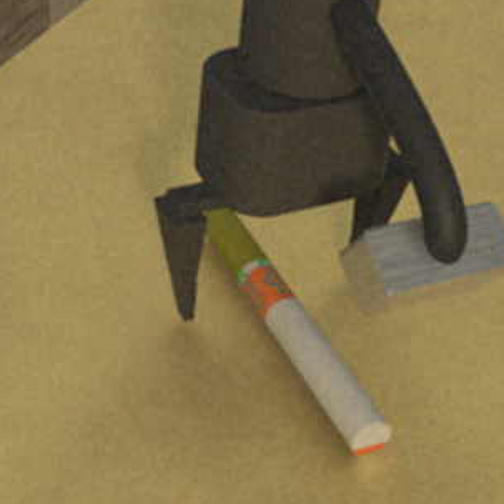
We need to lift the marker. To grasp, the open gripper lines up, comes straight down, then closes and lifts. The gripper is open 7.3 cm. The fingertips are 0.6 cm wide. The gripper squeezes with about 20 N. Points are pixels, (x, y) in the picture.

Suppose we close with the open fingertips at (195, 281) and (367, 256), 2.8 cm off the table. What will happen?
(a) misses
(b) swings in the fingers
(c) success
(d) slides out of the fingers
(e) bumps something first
a
